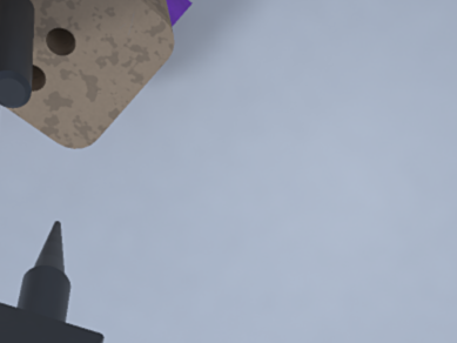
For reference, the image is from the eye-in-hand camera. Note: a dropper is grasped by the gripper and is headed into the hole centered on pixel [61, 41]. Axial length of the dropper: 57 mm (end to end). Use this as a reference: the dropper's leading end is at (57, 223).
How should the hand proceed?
Tilt the dropper's back end 5° right, pivoting on its tip. Move the dropper 1 mm right and 4 mm to the near side. Then guide it straight in.
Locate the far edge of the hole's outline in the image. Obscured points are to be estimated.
(61, 55)
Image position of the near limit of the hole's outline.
(60, 27)
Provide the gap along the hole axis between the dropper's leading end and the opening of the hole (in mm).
67
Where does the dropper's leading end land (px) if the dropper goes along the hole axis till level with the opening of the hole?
(57, 59)
